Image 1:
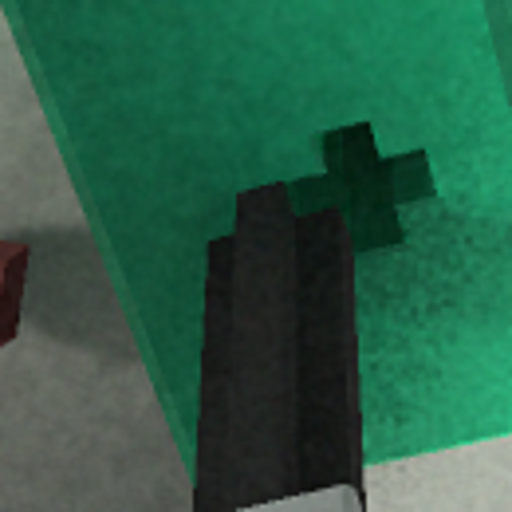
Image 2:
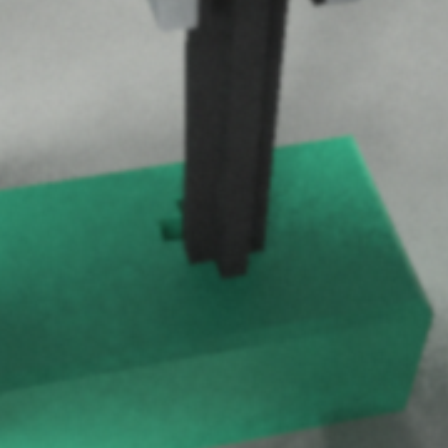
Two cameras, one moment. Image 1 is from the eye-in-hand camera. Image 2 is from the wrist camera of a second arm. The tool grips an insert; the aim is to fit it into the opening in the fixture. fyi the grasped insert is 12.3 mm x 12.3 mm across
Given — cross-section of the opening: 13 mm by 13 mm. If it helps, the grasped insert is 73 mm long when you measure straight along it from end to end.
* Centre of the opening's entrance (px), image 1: [361, 192]
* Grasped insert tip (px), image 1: [280, 242]
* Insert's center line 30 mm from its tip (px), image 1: [279, 448]
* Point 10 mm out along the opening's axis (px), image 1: [364, 253]
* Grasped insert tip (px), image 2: [223, 248]
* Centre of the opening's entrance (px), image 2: [200, 222]
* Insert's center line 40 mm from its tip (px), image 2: [234, 46]
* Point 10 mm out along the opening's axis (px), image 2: [201, 179]
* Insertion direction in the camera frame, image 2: [-0.01, 0.61, 0.80]
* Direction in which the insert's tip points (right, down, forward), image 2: [-0.01, 0.61, 0.80]
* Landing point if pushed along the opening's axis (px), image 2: [223, 257]
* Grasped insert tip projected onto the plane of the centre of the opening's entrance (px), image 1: [280, 230]
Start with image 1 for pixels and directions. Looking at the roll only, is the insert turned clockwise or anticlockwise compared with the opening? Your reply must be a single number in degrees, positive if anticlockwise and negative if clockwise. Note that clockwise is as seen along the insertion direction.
2
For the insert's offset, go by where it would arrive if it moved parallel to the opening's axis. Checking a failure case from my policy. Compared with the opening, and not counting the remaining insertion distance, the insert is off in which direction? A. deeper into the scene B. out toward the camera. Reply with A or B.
A
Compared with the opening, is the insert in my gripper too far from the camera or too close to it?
It's too far from the camera.
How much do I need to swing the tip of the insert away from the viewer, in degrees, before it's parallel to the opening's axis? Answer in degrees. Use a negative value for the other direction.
0
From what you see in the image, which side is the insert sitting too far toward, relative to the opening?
The left
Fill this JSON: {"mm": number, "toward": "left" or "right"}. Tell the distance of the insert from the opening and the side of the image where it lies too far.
{"mm": 7, "toward": "left"}
